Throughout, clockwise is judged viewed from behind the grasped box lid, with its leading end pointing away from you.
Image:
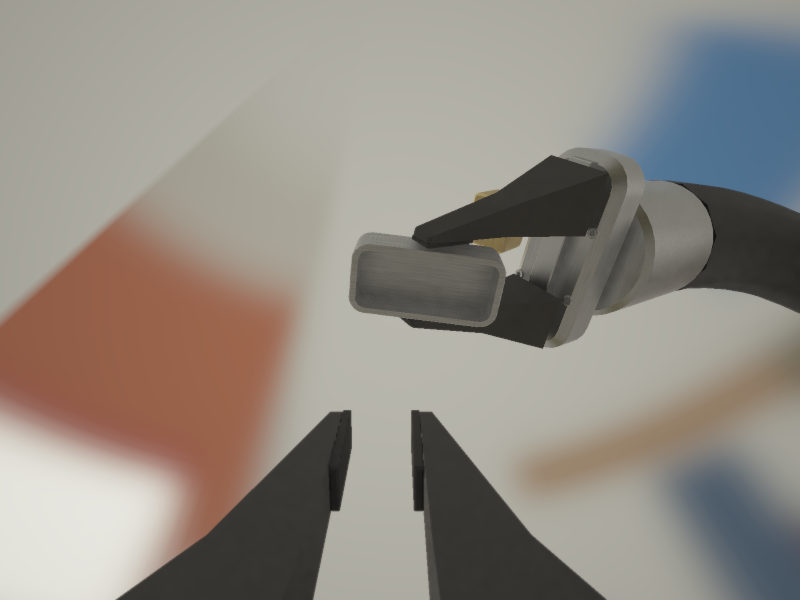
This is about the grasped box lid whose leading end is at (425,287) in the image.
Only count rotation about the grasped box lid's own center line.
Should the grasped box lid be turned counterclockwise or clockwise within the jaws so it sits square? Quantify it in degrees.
3° counterclockwise
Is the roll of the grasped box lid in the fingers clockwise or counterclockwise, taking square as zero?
clockwise
